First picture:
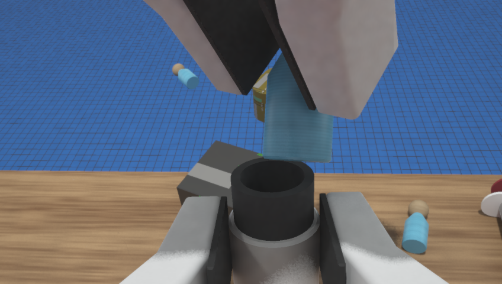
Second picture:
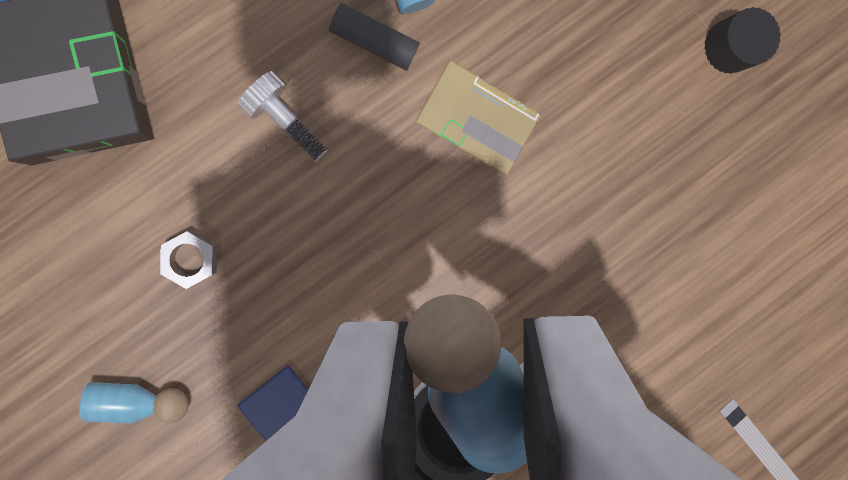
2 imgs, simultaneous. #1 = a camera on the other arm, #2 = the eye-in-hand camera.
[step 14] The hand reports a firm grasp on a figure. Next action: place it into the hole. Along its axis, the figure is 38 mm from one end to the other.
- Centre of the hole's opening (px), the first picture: (272, 175)
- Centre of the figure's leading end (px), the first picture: (296, 160)
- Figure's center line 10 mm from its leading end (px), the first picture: (299, 114)
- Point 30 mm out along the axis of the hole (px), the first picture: (267, 46)
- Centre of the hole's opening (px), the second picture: (459, 429)
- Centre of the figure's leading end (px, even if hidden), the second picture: (499, 431)
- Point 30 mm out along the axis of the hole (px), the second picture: (456, 443)
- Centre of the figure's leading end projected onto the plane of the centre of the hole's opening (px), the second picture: (497, 429)
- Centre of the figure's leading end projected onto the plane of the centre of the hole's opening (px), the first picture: (296, 184)
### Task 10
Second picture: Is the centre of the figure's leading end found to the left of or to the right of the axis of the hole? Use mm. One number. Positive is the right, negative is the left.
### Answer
6.9
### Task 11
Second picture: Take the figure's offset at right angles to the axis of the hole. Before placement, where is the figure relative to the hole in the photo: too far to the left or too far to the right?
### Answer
It's too far to the right.
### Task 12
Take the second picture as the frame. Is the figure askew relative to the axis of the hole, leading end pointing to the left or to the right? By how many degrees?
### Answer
Right, 13 degrees
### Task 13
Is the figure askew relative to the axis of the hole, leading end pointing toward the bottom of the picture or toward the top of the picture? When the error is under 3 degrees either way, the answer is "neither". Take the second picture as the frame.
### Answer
Down
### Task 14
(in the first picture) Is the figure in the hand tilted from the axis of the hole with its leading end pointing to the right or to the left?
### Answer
Left
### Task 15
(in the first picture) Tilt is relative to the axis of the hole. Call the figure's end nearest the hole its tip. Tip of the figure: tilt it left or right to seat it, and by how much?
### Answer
Right by 5°
